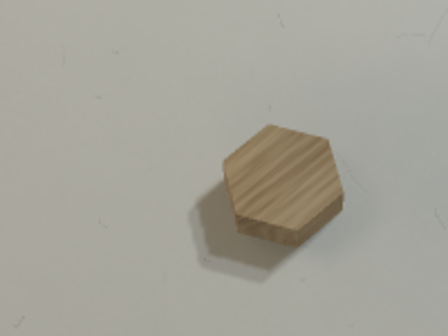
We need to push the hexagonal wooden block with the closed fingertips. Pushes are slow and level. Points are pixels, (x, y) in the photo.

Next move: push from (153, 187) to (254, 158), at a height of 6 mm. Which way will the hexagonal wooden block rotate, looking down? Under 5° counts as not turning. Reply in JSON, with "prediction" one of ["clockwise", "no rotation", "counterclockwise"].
{"prediction": "clockwise"}
